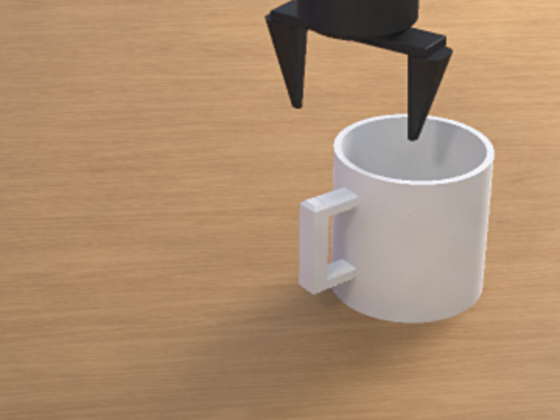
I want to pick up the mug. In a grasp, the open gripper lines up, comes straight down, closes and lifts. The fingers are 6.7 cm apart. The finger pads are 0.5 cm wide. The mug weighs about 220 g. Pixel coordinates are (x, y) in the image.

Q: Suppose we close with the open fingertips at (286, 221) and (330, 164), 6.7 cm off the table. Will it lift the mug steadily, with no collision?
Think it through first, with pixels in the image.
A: Way in: a finger hits the mug at (337, 138).
Answer: No.
